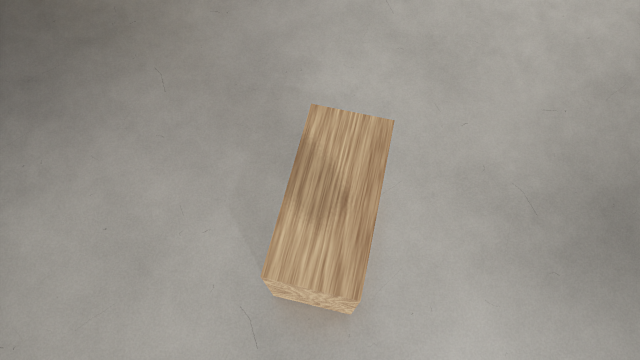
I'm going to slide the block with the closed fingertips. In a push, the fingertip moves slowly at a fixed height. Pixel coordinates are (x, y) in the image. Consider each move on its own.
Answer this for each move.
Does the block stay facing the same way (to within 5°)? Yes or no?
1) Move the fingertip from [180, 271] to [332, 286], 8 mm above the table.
No
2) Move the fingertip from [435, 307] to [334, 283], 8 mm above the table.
No
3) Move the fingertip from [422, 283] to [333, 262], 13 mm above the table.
No
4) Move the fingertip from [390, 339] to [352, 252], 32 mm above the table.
No
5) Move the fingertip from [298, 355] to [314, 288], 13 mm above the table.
Yes
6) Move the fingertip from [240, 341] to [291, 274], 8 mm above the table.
Yes
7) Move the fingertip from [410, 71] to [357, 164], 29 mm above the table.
Yes
